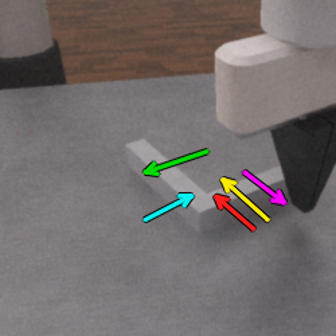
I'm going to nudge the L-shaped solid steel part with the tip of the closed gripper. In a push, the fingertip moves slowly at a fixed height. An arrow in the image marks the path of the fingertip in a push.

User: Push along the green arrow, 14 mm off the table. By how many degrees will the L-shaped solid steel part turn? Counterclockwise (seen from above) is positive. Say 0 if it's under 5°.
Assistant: 19
